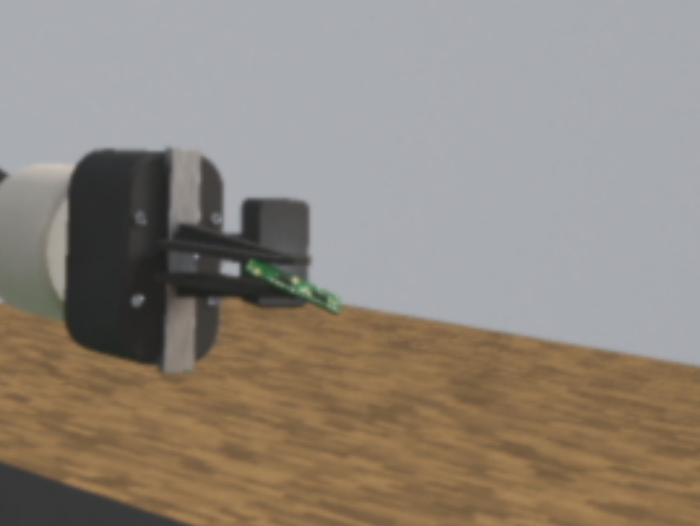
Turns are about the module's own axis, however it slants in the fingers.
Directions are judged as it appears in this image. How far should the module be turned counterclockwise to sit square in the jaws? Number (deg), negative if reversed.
22
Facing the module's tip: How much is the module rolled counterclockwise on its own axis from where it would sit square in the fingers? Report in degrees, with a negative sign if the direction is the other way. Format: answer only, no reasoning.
-22
